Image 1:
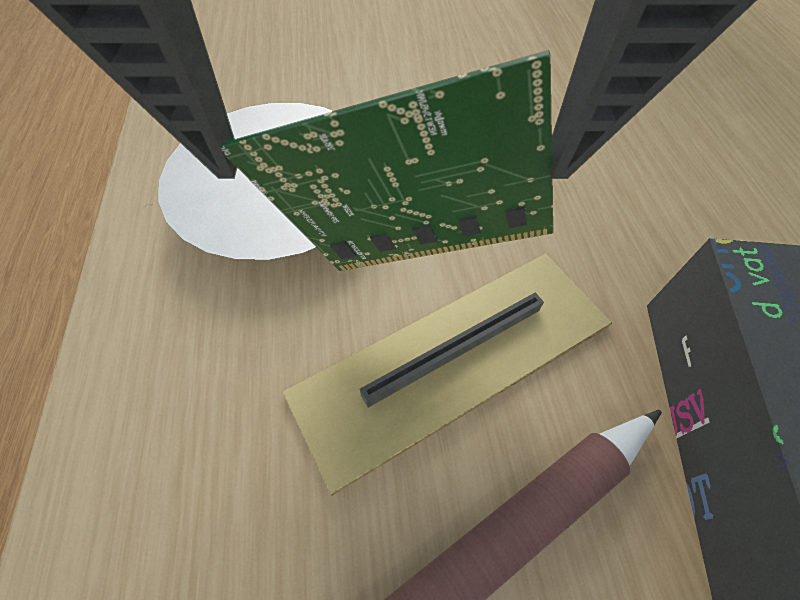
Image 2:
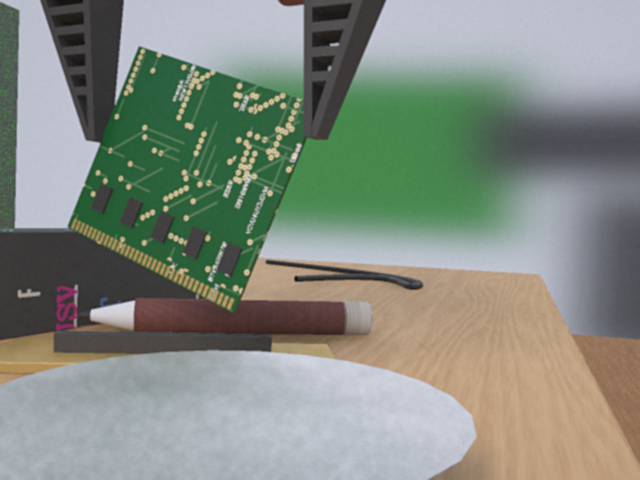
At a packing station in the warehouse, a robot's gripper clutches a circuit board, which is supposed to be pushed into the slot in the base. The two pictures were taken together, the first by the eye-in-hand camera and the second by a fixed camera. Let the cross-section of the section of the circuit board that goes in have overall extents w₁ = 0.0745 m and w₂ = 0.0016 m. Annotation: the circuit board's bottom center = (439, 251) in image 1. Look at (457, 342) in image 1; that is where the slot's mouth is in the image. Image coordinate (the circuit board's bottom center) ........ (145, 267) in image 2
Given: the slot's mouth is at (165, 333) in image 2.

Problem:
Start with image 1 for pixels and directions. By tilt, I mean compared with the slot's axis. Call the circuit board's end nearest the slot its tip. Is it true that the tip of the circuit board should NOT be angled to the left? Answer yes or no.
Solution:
no
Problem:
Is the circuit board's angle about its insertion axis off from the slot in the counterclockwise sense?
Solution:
No.
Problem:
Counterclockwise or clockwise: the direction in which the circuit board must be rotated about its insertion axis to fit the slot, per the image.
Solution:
counterclockwise
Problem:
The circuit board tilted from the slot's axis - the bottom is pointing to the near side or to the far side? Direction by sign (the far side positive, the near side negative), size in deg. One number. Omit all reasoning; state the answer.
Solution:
12.6
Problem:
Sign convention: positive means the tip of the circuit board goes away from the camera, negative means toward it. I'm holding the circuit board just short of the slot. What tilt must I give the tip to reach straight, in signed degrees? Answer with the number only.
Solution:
-12.6
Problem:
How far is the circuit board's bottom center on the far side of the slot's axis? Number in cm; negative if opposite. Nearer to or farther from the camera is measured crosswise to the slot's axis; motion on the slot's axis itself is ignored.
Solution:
1.94
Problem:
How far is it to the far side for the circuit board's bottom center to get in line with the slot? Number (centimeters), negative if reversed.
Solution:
-1.94
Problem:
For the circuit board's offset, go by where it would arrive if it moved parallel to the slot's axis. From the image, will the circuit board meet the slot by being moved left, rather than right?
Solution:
No
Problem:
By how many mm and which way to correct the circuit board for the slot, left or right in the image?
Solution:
12.3 mm right
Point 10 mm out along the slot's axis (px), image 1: (460, 330)
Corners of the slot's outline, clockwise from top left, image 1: (369, 388), (532, 298), (535, 302), (372, 393)
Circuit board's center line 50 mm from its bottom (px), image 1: (393, 159)
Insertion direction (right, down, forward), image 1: [0.00, 0.53, 0.85]
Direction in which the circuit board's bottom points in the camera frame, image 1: [0.31, 0.38, 0.87]
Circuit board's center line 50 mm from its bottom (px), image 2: (201, 127)
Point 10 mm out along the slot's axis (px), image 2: (166, 306)
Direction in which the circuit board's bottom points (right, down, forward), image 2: [-0.38, 0.92, 0.04]
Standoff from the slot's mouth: 2.65 cm
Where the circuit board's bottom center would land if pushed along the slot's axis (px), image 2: (143, 346)
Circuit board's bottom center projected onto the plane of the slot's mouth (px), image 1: (433, 292)
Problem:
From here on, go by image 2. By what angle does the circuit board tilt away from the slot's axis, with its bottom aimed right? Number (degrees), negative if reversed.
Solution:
-19.6
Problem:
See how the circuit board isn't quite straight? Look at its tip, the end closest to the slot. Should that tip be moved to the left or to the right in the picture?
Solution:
Right
